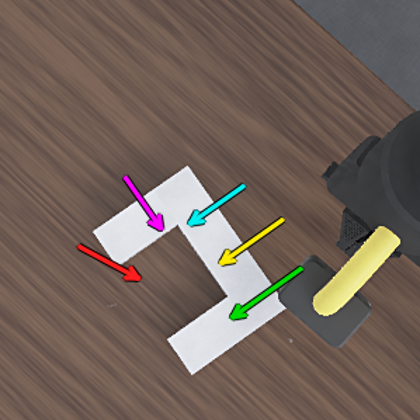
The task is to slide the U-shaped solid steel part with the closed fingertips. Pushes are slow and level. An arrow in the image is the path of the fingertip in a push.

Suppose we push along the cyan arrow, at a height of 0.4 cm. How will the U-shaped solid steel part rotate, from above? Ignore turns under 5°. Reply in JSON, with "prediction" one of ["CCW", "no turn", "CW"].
{"prediction": "CCW"}
